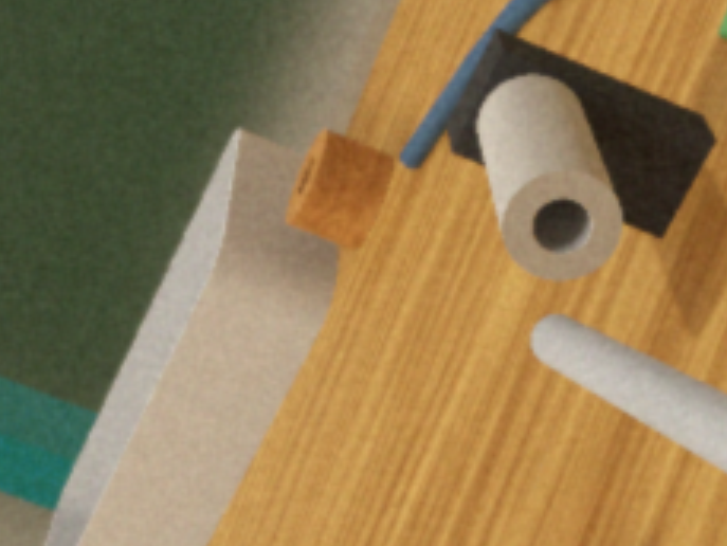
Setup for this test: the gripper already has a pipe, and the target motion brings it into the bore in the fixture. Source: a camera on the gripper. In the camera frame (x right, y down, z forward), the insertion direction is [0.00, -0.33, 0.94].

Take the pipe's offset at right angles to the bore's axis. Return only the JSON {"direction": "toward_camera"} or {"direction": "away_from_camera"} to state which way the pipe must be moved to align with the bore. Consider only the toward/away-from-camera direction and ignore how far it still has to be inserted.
{"direction": "away_from_camera"}
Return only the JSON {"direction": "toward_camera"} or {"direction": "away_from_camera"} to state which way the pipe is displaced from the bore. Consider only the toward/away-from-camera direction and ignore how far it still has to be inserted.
{"direction": "toward_camera"}
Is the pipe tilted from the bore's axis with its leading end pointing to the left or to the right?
left
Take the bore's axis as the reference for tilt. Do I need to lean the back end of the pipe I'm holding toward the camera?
No.
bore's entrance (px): (562, 226)
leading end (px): (556, 339)
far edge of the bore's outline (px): (569, 251)
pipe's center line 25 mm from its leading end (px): (619, 373)
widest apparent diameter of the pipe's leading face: 53 px
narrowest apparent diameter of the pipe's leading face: 50 px
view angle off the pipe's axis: 19 degrees
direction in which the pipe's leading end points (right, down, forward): [-0.15, 0.01, 0.99]
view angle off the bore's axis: 26 degrees
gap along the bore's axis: 35.2 mm
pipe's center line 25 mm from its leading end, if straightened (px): (584, 446)
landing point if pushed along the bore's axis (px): (525, 221)
